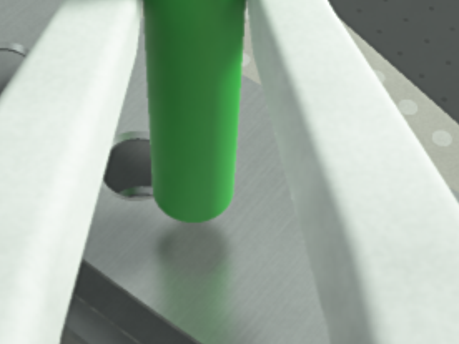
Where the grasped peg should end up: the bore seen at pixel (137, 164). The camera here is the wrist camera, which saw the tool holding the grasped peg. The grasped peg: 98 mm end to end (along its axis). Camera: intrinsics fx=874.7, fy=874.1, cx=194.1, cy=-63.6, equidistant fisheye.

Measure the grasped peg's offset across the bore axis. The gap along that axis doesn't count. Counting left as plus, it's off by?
-11 mm
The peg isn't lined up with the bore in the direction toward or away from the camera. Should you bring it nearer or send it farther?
Farther
